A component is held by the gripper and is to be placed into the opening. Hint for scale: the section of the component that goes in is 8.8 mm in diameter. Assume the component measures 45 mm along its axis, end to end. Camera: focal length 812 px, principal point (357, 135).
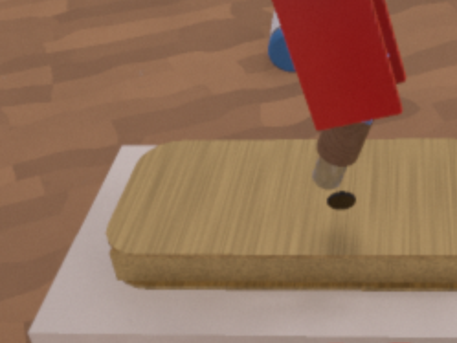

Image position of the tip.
(326, 178)
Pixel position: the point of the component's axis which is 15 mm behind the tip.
(339, 145)
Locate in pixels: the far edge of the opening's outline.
(340, 191)
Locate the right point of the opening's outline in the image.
(356, 199)
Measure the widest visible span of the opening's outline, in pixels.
30
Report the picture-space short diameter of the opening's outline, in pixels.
19
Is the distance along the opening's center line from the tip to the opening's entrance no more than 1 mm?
No
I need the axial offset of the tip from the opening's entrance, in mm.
12.4
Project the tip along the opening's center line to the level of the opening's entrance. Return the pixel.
(329, 210)
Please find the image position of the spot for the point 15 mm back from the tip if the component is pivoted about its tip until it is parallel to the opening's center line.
(322, 136)
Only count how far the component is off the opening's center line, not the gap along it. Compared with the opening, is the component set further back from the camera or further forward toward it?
Further forward
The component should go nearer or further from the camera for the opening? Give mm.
Further, 4.4 mm.
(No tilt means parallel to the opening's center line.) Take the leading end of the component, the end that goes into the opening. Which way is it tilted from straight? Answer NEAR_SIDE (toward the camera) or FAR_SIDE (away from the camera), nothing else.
FAR_SIDE
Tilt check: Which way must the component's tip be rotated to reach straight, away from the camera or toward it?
The tip must be rotated 12.9° toward the camera.
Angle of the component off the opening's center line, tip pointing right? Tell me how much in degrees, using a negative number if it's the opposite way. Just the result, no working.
-17.8
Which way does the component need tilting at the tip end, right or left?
Right
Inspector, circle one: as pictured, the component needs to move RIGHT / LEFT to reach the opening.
Right
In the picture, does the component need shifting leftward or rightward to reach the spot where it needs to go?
It needs shifting rightward.
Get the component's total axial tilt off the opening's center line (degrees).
21.8
